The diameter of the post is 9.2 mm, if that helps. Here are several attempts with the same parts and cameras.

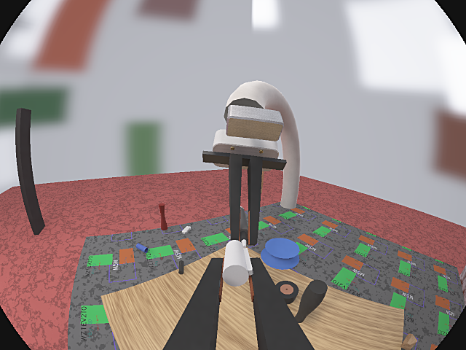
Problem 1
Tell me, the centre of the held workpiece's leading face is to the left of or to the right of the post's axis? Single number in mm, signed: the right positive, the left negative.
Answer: -7.8

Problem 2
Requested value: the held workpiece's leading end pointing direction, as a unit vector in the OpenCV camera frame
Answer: [0.00, 0.08, 1.00]

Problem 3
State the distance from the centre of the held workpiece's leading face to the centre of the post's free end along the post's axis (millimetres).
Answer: 23.0

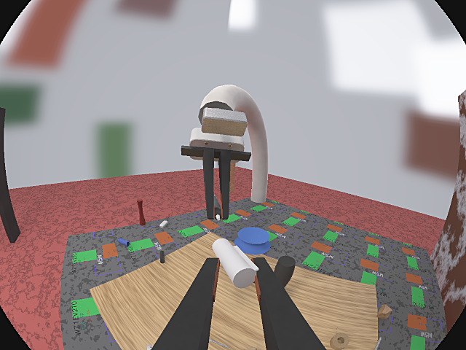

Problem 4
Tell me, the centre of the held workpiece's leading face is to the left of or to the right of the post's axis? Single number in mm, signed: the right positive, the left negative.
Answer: -4.0

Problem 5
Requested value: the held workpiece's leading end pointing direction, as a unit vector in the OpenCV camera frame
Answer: [-0.35, -0.03, 0.94]

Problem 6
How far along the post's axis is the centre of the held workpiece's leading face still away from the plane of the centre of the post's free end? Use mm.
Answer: Unclear at this size: probably 59 to 78 mm. A closer look would help.

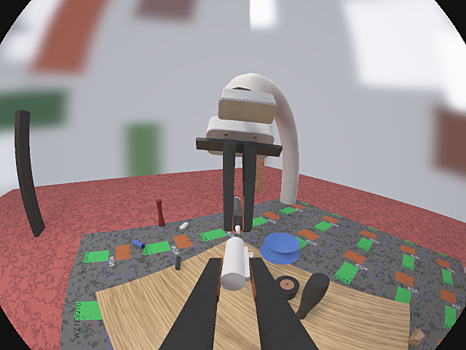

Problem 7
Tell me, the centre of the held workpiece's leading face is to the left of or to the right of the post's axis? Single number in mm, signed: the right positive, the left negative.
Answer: -2.5

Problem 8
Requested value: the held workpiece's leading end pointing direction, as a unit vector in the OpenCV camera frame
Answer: [0.04, -0.08, 1.00]

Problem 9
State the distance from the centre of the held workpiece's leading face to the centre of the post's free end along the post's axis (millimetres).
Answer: 17.2

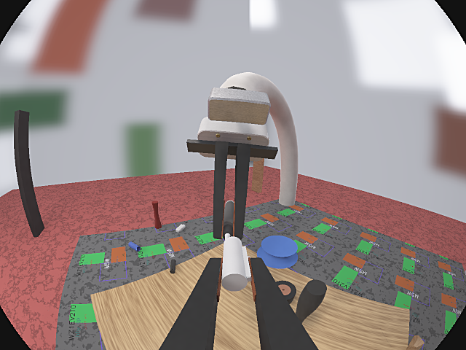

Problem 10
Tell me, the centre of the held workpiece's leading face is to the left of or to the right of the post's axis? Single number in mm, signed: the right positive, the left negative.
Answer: 4.1

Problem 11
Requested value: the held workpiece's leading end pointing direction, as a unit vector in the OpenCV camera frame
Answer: [-0.02, -0.10, 0.99]

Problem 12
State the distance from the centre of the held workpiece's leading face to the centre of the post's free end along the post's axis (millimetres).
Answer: 8.1

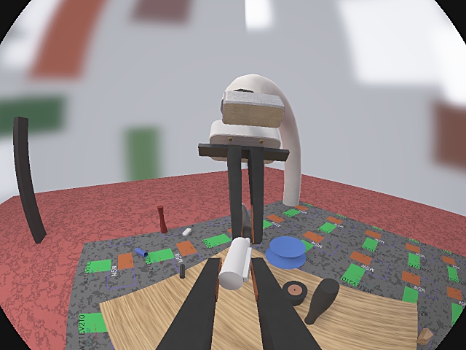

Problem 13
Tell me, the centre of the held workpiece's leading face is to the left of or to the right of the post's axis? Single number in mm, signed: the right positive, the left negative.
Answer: -5.6

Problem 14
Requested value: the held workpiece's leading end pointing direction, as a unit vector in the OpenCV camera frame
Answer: [0.16, -0.06, 0.98]

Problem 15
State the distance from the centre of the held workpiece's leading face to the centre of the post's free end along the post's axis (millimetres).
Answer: 6.7

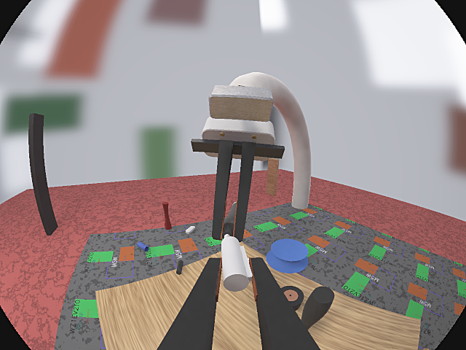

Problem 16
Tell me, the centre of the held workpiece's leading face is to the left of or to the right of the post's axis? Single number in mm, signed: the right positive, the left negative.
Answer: 3.6

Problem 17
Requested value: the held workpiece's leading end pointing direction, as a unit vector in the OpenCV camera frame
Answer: [-0.09, -0.11, 0.99]

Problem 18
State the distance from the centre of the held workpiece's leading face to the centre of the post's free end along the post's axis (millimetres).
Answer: 2.1

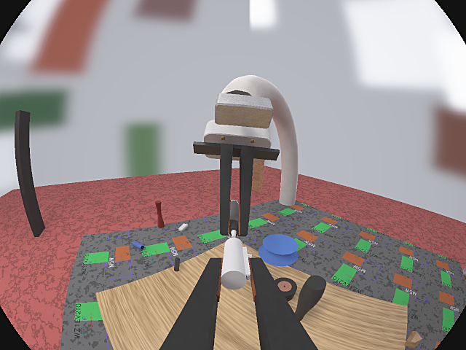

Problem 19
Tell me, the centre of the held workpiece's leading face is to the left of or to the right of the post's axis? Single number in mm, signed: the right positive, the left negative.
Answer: -0.1

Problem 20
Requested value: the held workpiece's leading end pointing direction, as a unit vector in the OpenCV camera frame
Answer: [0.00, -0.04, 1.00]

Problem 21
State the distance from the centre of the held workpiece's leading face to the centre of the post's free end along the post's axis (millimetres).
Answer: 18.4

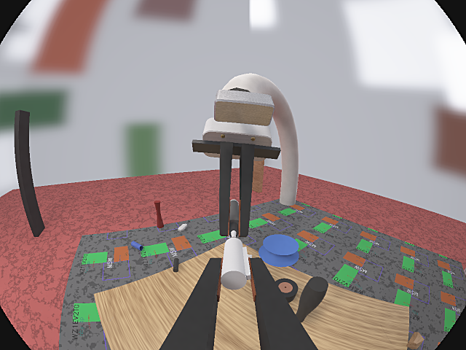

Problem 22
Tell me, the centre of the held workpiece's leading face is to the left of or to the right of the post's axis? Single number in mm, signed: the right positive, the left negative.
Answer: 0.0

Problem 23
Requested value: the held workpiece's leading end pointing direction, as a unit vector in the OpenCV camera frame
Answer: [0.00, -0.04, 1.00]

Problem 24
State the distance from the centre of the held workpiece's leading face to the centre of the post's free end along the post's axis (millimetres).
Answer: 13.3
